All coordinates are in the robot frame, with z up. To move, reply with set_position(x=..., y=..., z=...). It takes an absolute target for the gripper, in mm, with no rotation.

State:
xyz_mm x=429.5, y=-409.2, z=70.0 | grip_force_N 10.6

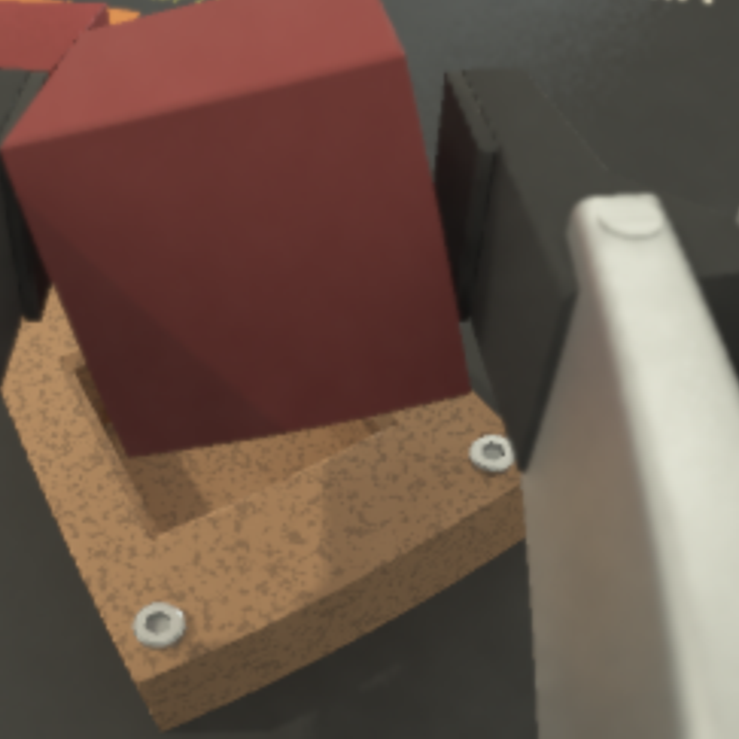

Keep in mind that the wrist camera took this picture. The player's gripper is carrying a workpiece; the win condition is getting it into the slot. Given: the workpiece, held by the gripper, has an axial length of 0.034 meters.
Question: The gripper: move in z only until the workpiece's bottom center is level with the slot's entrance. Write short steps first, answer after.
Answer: Now at x=429.5, y=-409.2, z=70.0
Move by x=0.0, y=0.0, z=-31.9
x: 429.5 + 0.0 = 429.5
y: -409.2 + 0.0 = -409.2
z: 70.0 - 31.9 = 38.1
Answer: set_position(x=429.5, y=-409.2, z=38.1)
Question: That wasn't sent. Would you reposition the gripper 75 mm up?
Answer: set_position(x=429.5, y=-409.2, z=145.0)
